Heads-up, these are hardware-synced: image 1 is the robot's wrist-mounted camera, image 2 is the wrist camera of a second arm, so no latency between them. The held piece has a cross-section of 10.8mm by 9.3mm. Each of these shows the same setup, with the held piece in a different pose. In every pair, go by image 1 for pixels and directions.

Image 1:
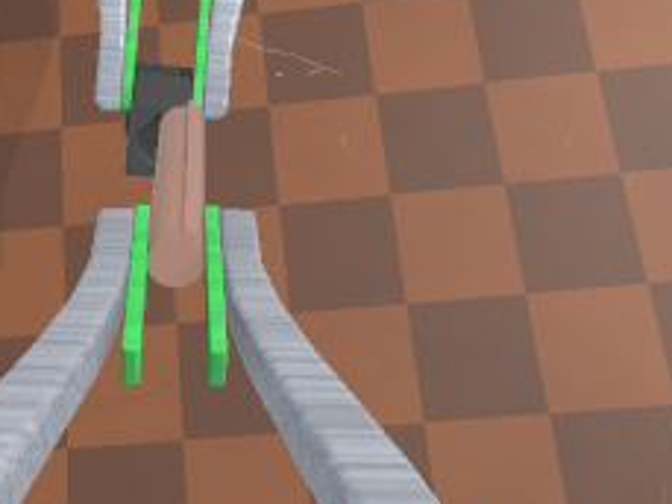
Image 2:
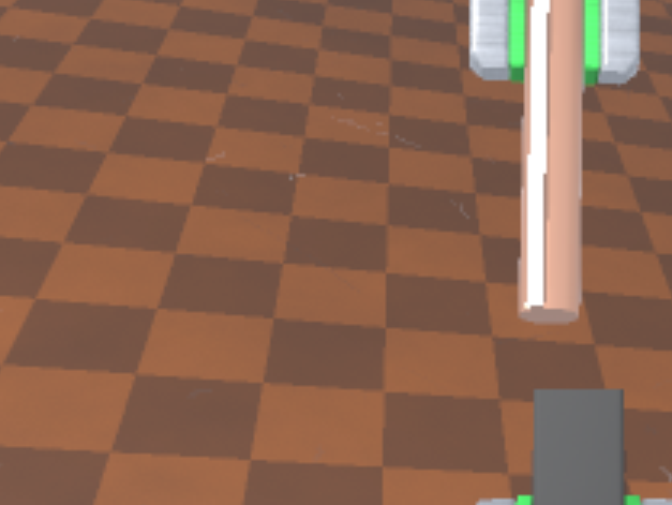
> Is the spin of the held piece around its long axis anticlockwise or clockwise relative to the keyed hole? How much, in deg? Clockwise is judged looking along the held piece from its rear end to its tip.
20 deg clockwise
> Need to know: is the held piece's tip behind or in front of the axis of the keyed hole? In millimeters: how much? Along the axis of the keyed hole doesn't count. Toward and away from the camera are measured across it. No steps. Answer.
8.4 mm in front
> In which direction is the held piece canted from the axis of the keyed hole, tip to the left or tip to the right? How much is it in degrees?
1 deg right
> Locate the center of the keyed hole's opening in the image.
[158, 143]
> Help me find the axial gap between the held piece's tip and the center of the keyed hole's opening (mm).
11.2

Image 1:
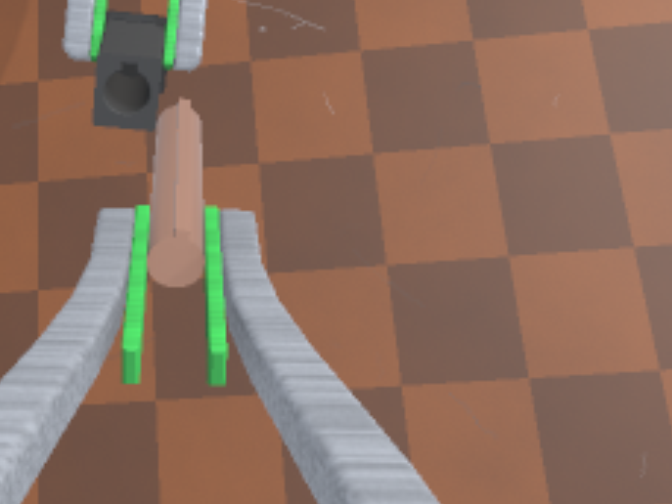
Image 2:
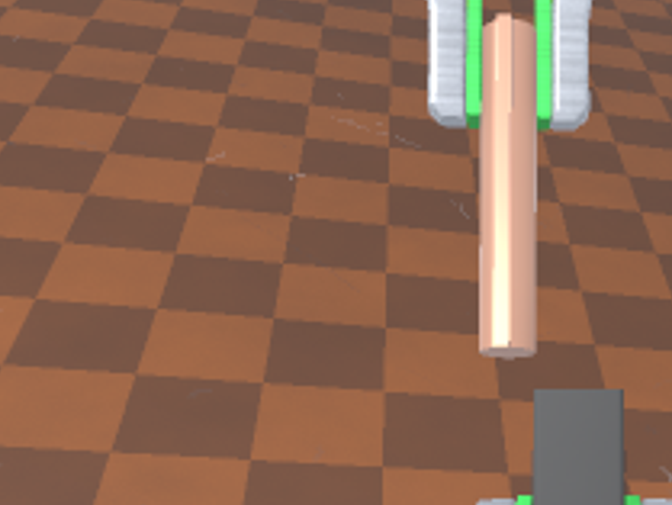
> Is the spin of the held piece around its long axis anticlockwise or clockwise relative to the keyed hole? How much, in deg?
5 deg clockwise
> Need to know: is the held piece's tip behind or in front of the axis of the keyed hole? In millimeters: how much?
3.4 mm behind
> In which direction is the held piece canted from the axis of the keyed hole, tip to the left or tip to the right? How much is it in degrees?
0 deg
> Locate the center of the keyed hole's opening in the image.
[126, 92]
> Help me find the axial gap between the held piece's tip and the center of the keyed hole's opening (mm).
7.8

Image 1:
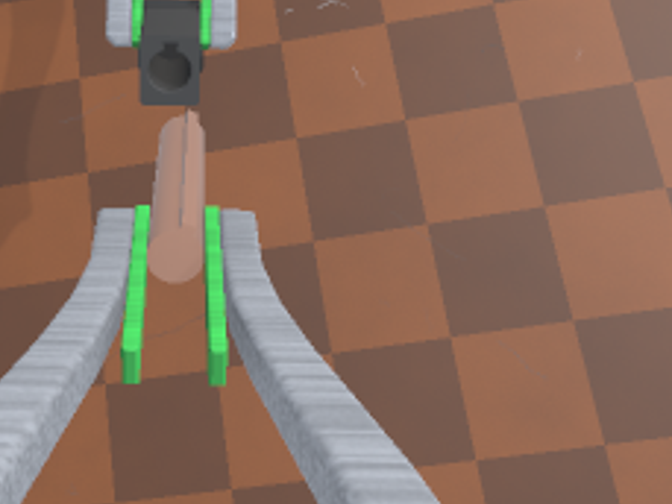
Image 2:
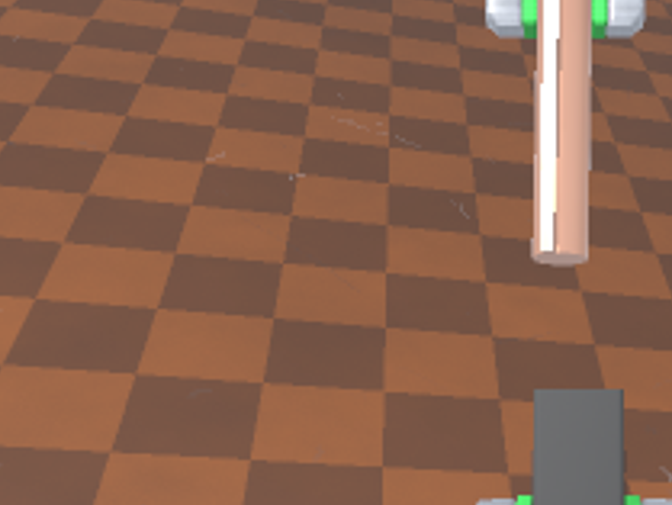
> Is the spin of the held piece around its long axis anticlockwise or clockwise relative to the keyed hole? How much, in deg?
21 deg clockwise
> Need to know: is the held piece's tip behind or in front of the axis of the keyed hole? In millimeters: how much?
6.3 mm behind
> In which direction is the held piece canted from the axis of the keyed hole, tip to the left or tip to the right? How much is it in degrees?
1 deg right
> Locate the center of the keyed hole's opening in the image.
[169, 71]
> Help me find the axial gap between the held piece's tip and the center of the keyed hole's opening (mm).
24.3
